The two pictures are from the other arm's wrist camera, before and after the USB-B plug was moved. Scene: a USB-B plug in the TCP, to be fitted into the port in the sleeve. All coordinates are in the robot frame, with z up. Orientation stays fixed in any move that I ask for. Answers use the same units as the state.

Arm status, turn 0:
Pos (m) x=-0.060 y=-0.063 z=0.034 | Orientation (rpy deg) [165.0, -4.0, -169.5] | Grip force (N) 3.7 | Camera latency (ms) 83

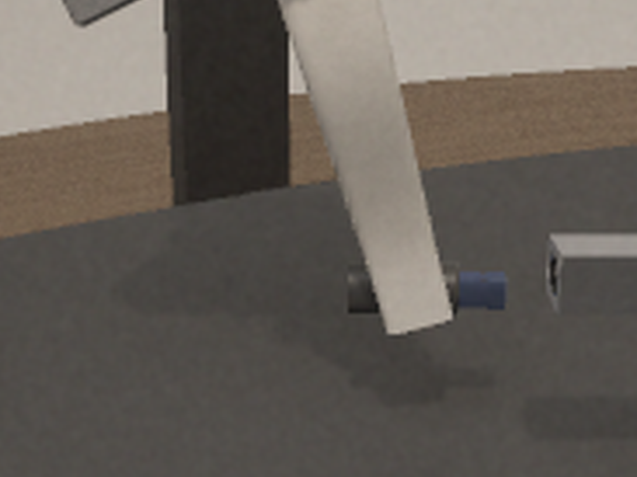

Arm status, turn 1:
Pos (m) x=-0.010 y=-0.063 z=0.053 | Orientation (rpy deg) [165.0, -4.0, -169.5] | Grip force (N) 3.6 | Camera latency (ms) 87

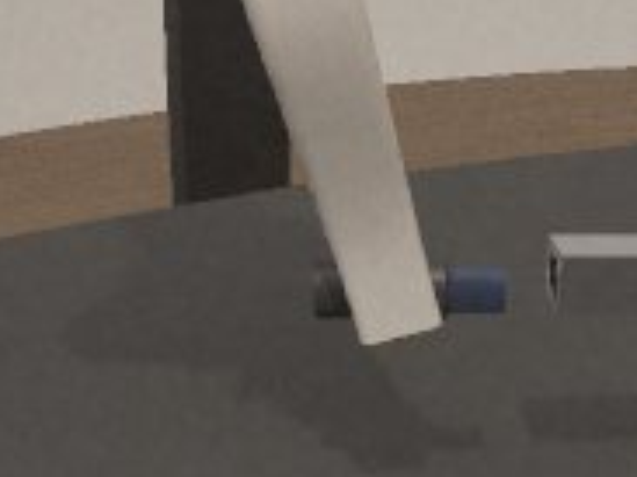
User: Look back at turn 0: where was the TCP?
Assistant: x=-0.060 y=-0.063 z=0.034
